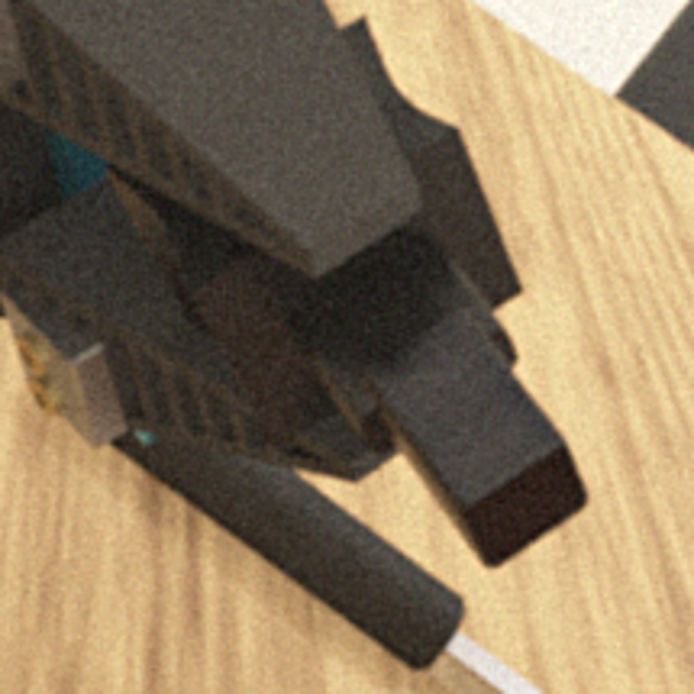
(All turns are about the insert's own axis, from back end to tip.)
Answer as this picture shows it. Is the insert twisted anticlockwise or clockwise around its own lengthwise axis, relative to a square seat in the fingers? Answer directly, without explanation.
anticlockwise
